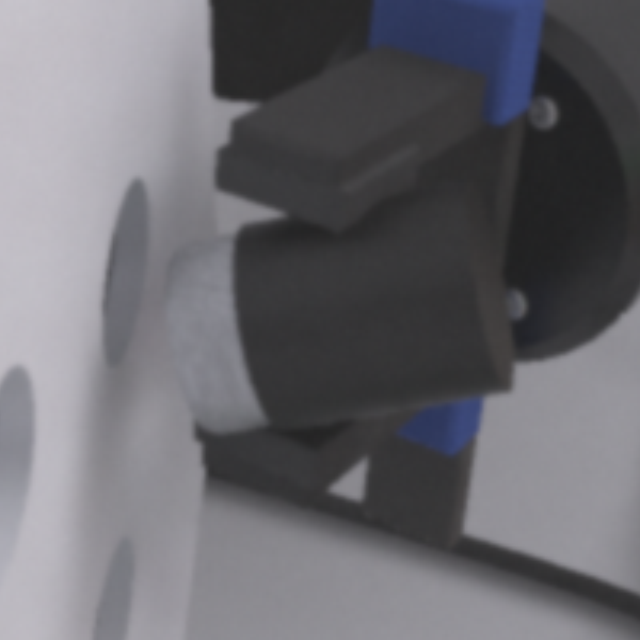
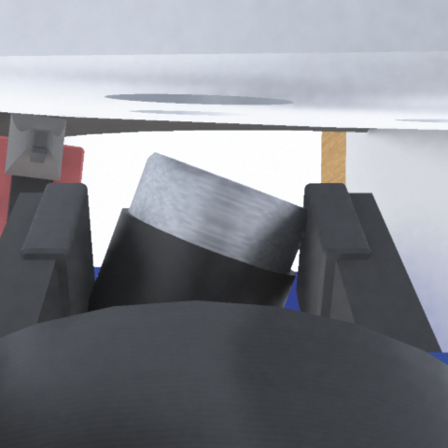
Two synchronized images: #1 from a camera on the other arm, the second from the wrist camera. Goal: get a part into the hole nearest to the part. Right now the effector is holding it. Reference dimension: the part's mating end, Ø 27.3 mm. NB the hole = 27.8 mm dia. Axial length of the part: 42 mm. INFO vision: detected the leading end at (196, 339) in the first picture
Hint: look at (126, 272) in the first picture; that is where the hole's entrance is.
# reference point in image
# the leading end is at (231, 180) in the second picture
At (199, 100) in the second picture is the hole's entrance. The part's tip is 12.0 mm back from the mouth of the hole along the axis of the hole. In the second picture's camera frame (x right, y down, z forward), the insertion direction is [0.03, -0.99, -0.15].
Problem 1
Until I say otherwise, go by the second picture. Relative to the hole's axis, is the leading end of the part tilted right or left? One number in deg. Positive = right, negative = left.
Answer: 18.7

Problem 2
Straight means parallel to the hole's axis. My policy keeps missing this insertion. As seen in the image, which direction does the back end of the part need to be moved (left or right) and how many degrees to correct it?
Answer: Right, 18.7 degrees

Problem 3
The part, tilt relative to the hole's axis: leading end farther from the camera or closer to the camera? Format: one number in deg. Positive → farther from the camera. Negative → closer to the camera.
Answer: 2.0

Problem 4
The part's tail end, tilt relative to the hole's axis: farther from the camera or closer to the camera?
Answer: Closer

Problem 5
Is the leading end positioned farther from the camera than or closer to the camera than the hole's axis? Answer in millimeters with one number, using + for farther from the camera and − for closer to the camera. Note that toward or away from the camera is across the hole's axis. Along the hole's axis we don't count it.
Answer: 7

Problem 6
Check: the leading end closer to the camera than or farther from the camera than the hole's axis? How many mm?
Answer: Farther, 7 mm

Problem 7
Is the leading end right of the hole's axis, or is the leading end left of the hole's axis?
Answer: Right

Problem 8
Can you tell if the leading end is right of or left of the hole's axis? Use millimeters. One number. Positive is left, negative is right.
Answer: -5

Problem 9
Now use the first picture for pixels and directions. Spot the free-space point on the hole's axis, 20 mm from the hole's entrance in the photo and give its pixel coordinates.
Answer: (263, 290)

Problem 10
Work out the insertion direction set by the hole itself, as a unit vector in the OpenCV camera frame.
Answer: [-0.99, -0.12, 0.11]

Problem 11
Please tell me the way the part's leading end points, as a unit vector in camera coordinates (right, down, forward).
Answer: [-0.96, 0.19, 0.20]

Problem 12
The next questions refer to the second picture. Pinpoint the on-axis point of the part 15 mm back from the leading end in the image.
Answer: (198, 269)

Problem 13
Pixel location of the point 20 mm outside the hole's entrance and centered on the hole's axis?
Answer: (195, 235)

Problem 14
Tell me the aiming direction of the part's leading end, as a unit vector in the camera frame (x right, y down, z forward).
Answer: [0.35, -0.93, -0.11]

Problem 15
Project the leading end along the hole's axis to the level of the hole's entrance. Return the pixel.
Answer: (234, 103)

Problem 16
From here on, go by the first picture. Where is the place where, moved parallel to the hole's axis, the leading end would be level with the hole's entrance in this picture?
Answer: (114, 328)
